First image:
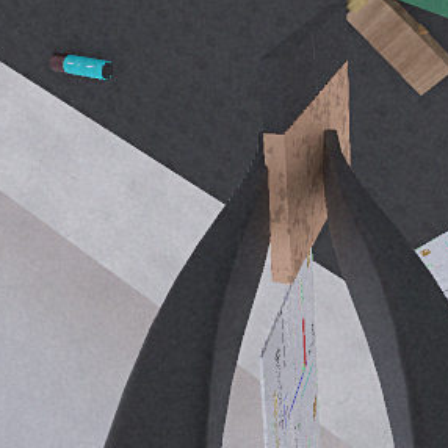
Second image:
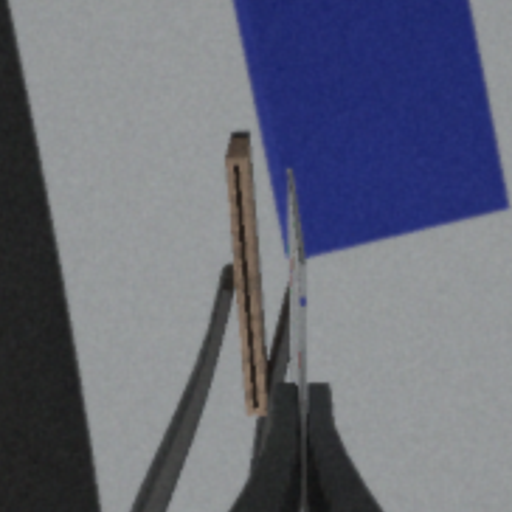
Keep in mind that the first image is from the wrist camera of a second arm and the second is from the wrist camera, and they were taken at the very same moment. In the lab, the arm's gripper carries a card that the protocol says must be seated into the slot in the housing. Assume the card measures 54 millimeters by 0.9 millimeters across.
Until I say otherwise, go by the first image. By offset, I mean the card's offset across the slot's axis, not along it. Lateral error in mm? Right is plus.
-8.4 mm

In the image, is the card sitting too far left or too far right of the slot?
Left

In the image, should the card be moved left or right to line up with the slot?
Right

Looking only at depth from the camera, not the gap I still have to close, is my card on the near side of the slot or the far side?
It's on the far side.

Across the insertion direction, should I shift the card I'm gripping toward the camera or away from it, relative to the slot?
I should shift it toward the camera.
